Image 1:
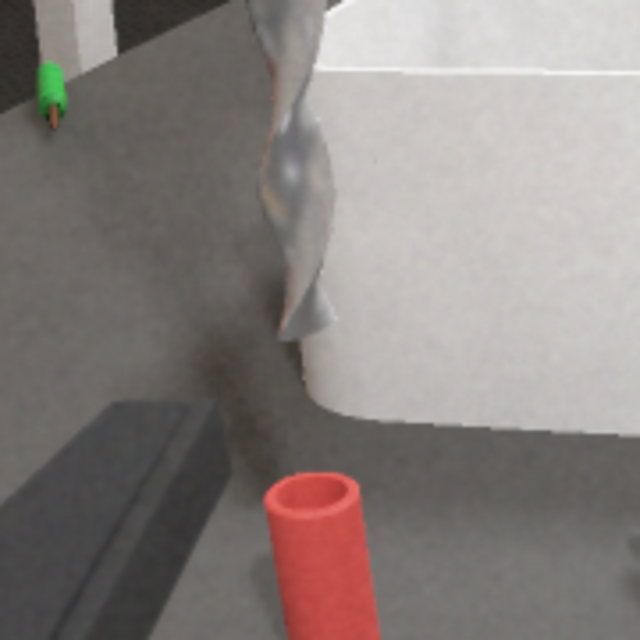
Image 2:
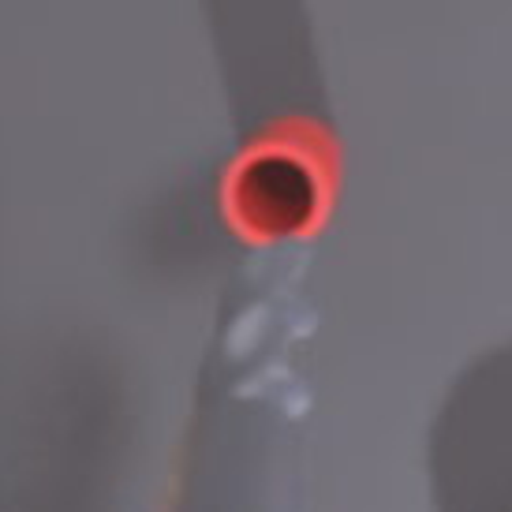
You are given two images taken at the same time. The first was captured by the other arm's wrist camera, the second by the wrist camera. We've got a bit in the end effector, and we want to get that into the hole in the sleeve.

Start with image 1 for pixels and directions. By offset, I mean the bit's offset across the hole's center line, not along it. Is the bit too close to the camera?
Yes.

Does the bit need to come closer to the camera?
No.

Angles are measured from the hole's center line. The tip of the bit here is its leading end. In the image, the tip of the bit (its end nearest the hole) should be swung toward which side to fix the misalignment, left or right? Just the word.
right

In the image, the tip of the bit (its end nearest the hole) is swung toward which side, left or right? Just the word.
left

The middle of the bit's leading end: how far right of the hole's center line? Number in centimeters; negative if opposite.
0.24

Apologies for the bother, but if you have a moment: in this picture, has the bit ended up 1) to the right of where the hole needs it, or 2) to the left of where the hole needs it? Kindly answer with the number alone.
1

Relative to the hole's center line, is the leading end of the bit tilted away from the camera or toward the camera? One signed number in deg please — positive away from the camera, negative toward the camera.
2.7

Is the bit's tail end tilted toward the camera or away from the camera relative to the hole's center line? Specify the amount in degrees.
toward, 2.7°
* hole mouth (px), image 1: (311, 492)
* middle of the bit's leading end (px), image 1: (306, 327)
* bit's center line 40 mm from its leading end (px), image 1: (288, 44)
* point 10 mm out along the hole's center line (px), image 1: (302, 431)
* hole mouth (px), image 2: (274, 196)
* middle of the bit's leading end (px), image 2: (277, 269)
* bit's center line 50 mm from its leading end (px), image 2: (250, 410)
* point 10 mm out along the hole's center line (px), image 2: (267, 208)
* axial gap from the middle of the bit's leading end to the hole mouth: 2.74 cm
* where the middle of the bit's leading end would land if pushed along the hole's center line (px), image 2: (295, 227)
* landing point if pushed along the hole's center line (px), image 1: (329, 504)
